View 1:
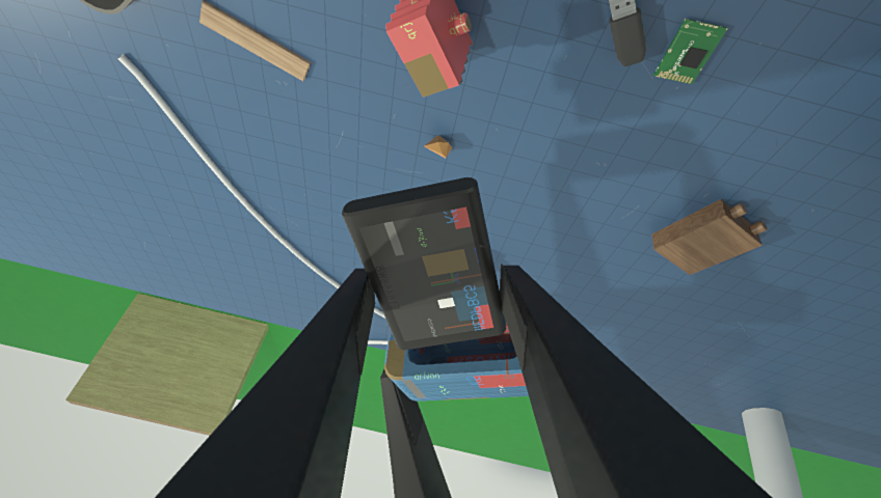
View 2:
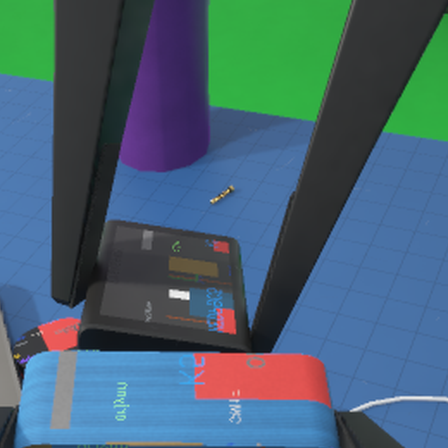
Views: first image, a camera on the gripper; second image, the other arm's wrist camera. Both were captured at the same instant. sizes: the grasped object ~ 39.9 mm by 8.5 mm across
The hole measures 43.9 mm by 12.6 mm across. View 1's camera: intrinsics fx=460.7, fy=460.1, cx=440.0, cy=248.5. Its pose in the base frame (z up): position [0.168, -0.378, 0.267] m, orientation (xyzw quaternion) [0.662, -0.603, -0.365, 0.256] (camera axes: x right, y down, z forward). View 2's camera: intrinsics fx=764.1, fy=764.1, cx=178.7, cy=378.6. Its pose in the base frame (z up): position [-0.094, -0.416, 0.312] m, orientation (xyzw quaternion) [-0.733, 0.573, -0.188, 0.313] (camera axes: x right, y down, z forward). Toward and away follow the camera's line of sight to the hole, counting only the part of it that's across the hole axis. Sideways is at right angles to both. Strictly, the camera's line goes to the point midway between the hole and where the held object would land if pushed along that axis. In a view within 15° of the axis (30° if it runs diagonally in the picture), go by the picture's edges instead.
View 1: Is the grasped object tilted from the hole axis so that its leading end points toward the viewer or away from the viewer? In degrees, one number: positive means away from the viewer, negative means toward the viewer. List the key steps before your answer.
Leading end at [451, 335]
50 mm back along its center line: [415, 221]
If it were straight, that would be at [404, 254]
The difference has a component of 28.0 px away from the viewer
At about 2.55 px/mm, that's 28.0 / 2.55 = 11.0 mm
Its back end leans asin(11.0 / 50) = 13° that way, so its leading end points toward the viewer
Answer: -13

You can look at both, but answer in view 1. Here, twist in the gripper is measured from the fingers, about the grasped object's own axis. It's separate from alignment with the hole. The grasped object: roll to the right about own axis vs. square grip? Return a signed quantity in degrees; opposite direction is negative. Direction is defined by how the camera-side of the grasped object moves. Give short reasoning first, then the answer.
Across its leading end, its midline runs from [399, 343] to [504, 326]
Square in the fingers, that would run from [399, 344] to [504, 325]
So it's rolled about 2° to the left
Answer: -2

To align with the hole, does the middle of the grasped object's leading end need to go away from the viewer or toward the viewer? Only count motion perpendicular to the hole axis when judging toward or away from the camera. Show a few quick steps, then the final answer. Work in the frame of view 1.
View 1: leading end at [451, 335], hole at [464, 345]
View 2: leading end at [164, 351], hole at [175, 384]
Let g be the gap along the axis, d the offset away from view 1's camera, and s the offset to the right in view 1
s ≈ -2.1 mm
In view 1 it looks 5.5 mm out along the axis: 0.48 g + 0.88 d + 0.01 s = 5.5
In view 2 it looks 7.4 mm out along the axis: 0.77 g - 0.55 d - 0.32 s = 7.4
Solving: g = 9.5 mm, d = 1.1 mm
Answer: Toward

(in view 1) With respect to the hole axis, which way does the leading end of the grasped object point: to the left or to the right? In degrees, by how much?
Left, 9 degrees

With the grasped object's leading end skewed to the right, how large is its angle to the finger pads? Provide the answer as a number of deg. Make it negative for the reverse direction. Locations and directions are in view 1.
13

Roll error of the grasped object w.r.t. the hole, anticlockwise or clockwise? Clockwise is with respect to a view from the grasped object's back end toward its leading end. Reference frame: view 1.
Anticlockwise

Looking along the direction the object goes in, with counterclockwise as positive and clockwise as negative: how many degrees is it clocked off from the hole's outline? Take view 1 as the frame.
7°
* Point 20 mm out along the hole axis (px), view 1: [450, 320]
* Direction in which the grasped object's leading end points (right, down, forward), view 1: [0.22, 0.78, 0.58]
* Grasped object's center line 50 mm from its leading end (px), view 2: [170, 254]
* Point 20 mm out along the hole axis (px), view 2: [175, 318]
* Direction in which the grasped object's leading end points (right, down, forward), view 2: [-0.01, 0.57, -0.82]
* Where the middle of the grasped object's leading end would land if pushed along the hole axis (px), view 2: [164, 384]
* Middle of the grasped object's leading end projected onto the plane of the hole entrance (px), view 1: [457, 346]

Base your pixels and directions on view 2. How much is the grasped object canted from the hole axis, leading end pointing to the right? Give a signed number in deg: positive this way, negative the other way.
-1
